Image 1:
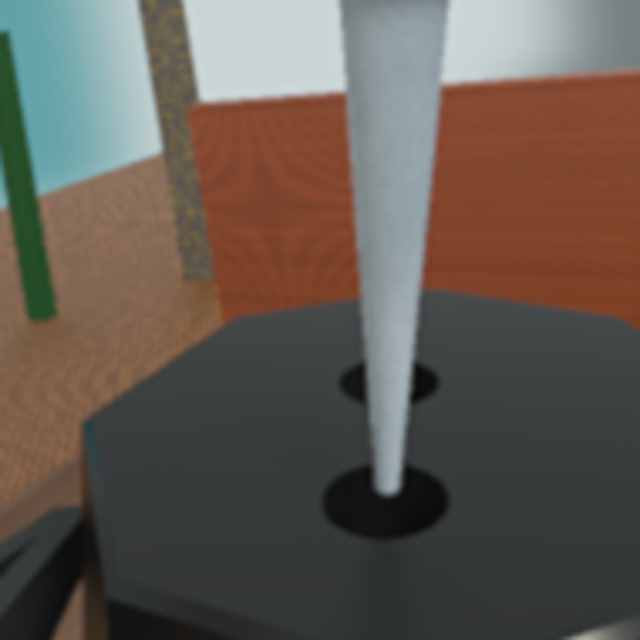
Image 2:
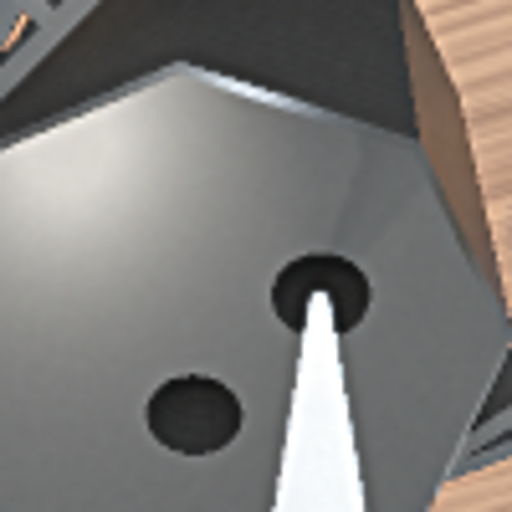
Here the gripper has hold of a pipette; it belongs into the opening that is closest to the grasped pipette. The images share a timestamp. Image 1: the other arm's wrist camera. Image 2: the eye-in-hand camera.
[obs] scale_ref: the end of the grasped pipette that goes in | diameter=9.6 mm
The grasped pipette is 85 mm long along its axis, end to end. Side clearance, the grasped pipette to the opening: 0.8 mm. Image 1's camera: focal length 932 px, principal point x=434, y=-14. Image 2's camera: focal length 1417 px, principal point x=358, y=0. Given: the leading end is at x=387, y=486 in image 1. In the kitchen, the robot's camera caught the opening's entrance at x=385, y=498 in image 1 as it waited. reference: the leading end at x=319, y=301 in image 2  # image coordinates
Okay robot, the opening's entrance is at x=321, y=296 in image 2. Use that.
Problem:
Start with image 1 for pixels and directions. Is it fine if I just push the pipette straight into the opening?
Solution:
Yes. It's lined up and straight, so push it straight in.
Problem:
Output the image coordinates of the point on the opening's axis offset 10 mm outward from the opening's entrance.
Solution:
x=387, y=385
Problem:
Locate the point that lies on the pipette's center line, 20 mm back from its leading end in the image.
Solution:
x=390, y=258
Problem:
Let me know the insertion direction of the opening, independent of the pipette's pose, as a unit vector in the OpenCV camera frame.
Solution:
[-0.01, 1.00, 0.05]
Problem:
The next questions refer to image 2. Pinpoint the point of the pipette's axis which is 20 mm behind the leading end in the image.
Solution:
x=319, y=413
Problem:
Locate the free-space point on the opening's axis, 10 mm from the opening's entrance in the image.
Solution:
x=321, y=348
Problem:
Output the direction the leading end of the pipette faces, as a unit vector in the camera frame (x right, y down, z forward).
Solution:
[-0.03, -0.35, 0.94]
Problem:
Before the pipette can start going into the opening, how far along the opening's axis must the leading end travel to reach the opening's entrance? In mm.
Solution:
1 mm
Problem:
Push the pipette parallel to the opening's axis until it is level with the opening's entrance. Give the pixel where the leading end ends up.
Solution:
x=319, y=296
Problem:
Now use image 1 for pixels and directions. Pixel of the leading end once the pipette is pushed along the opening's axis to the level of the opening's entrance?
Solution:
x=387, y=498
